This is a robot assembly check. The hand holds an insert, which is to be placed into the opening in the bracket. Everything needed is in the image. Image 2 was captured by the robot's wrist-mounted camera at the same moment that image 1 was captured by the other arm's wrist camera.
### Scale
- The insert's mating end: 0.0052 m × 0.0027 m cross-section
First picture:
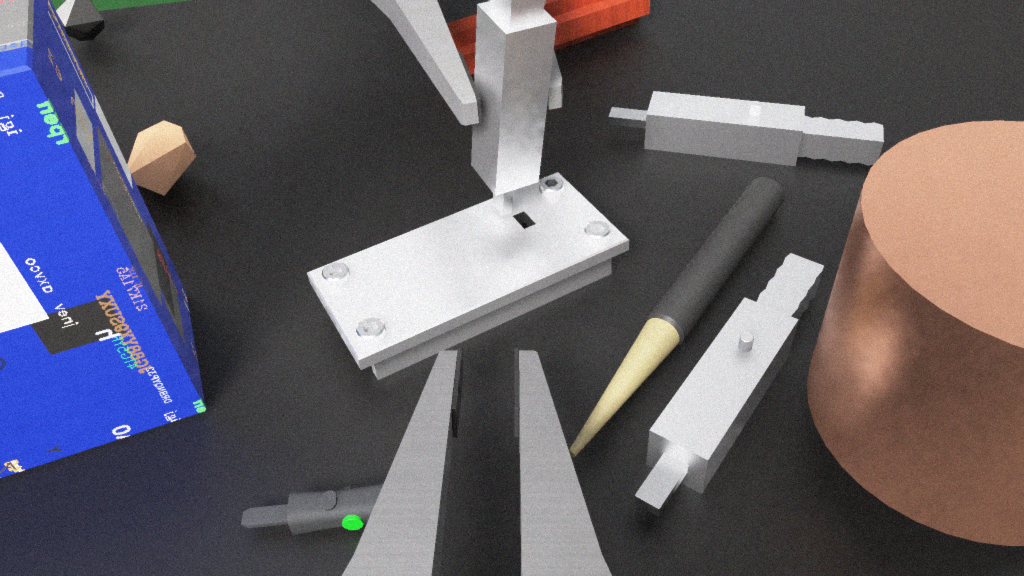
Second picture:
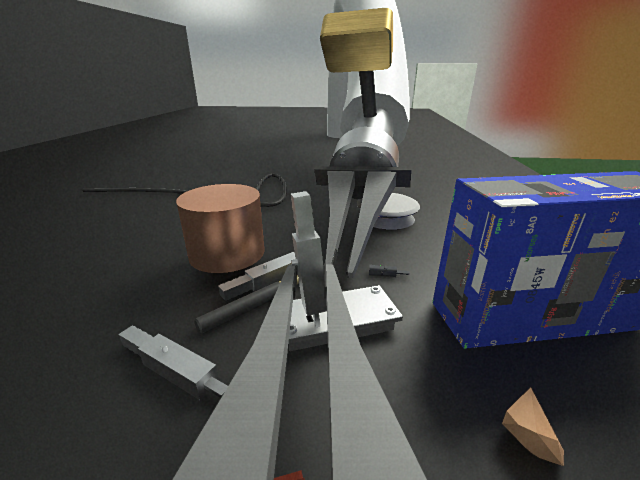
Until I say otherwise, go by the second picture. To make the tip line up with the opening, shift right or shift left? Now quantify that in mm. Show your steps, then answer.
Tip at (317, 324), opening at (309, 318)
Gap along the axis ≈ 0.5 mm
Pushed straight in, it lands at (317, 325)
Its miss has a component of 7.4 px right
Scale that way ≈ 1.76 px/mm
Offset = 7.4 / 1.76 = 4.2 mm
So: left, 4.2 mm

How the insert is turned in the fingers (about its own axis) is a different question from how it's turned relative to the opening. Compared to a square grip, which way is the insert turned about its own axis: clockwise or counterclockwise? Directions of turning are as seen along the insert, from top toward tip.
counterclockwise

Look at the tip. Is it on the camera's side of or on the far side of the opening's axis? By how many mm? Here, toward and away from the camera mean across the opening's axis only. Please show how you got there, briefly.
The second picture: tip at (317, 324), opening at (309, 318)
The first picture: tip at (501, 208), opening at (524, 219)
Let g be the gap along the axis, d the offset away from the second picture's camera, and s the offset to the right in the second picture
s ≈ 4.2 mm
In the second picture it looks -3.2 mm out along the axis: 0.76 g + 0.65 d - 0.01 s = -3.2
In the first picture it looks 3.2 mm out along the axis: 0.76 g - 0.63 d - 0.16 s = 3.2
Solving: g = 0.5 mm, d = -5.5 mm
So: camera's side, 5.5 mm

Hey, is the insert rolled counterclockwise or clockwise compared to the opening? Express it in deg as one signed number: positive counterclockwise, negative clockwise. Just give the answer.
-1

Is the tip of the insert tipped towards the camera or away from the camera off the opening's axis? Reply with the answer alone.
towards

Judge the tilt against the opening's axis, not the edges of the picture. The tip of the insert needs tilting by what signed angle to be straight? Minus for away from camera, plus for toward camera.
-5°

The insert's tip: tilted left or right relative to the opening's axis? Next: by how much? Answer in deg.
right, 6 deg

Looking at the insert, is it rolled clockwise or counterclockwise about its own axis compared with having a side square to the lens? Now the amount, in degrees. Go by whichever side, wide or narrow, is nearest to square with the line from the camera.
Can't tell exactly from this view: somewhere between 18 deg clockwise and 20 deg counterclockwise. A closer look or another angle would help.
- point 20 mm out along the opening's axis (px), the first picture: (520, 153)
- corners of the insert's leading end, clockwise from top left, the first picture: (492, 203), (501, 200), (511, 213), (502, 216)
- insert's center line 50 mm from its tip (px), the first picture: (515, 30)
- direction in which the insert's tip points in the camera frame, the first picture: [-0.06, 0.67, 0.74]
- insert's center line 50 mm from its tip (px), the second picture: (306, 243)
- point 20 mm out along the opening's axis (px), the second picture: (309, 290)
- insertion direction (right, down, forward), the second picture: [0.00, 0.89, 0.46]
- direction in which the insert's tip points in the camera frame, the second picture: [0.10, 0.92, 0.39]
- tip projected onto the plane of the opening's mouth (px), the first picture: (502, 210)
